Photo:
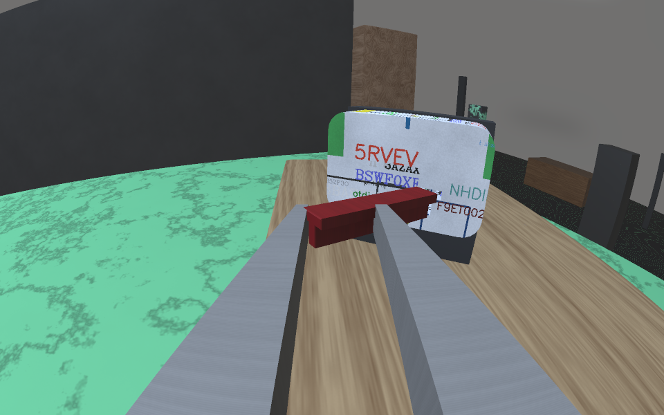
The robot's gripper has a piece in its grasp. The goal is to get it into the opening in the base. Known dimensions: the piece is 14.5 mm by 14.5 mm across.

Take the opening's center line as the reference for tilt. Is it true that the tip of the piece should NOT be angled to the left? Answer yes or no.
no

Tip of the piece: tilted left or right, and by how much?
Right by 30°

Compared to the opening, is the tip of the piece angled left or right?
Right.

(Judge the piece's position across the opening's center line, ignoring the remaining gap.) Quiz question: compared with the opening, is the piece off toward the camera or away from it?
Toward it
